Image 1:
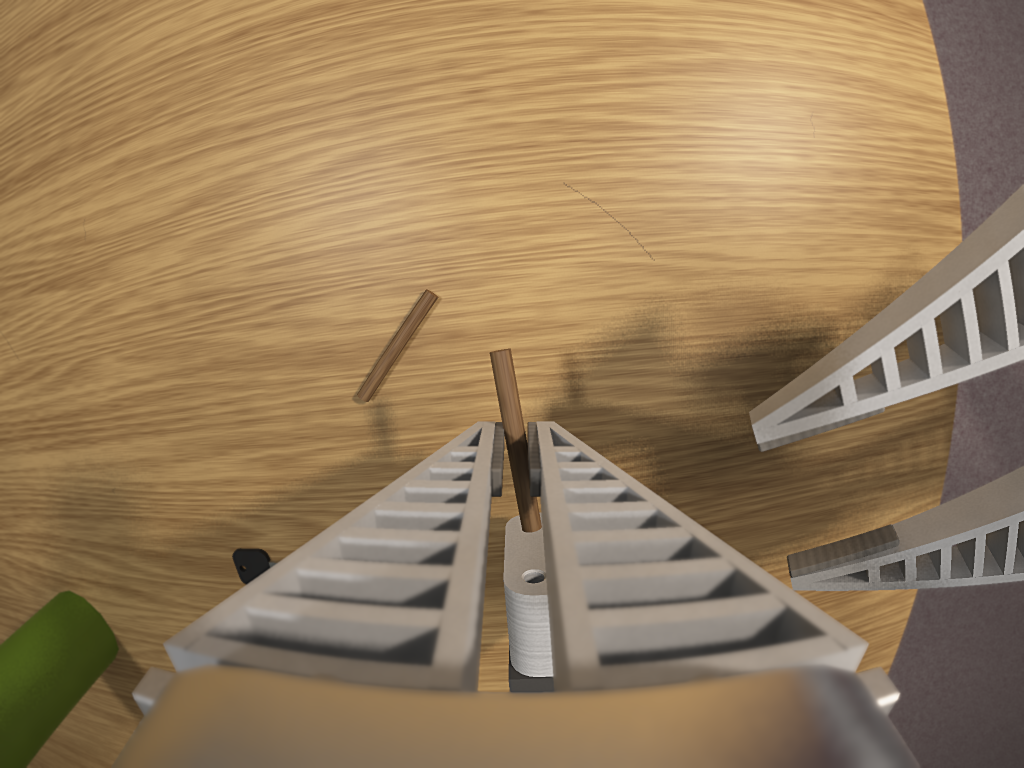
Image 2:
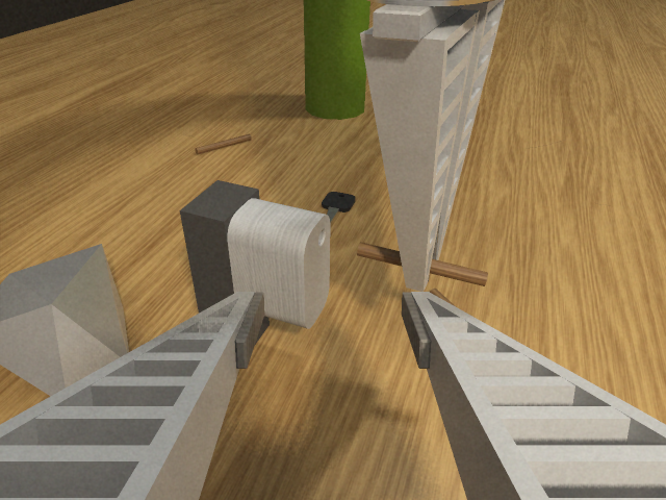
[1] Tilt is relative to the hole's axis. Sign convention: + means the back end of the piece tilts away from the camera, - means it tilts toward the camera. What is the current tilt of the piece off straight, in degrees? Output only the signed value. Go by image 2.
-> +8
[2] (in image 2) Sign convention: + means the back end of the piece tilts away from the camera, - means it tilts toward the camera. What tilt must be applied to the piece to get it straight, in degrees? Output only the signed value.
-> -8
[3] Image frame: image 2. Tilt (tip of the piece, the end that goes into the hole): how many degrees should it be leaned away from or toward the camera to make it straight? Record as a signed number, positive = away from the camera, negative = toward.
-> 8°
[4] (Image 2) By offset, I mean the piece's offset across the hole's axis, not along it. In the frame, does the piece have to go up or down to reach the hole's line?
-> It has to go up in the frame.
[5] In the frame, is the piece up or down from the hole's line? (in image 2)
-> It's down from the line in the frame.
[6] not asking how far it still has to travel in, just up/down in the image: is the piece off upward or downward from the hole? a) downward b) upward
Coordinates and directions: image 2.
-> a
